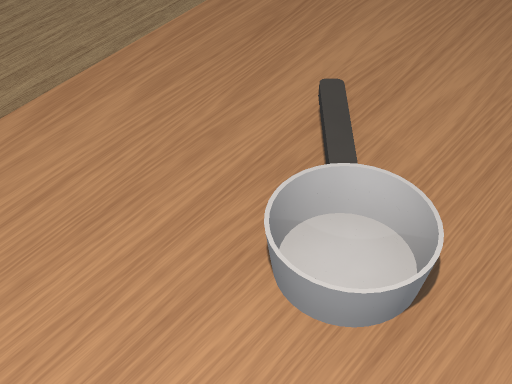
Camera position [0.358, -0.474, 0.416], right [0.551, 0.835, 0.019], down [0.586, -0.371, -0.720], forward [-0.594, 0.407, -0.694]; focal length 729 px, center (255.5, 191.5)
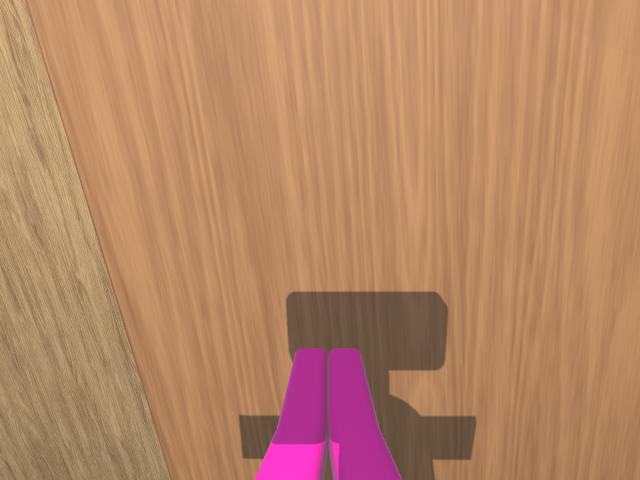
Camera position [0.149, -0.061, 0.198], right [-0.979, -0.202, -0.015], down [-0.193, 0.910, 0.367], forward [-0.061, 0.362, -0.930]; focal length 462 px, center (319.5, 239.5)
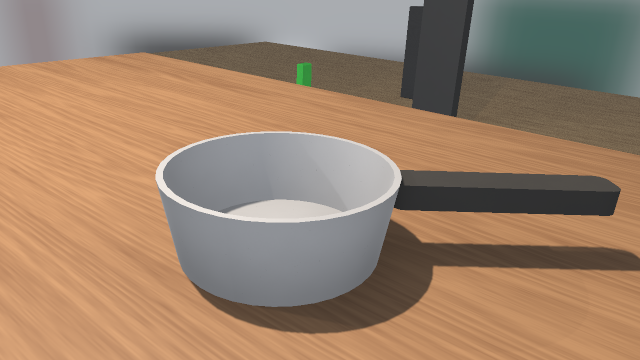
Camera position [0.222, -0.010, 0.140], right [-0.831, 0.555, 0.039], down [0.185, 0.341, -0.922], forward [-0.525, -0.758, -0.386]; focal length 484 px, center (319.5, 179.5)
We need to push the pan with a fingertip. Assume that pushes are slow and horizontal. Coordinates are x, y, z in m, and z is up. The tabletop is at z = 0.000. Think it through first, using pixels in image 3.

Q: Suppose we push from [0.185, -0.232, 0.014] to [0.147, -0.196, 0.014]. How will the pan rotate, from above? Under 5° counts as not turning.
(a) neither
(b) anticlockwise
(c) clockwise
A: Center of mass: [297, 217]
Path: [120, 249] to [223, 261]
Looking along the push, its line passes 0.045 m right of the center of mass.
Pushing on the right turns it counterclockwise.
Answer: b
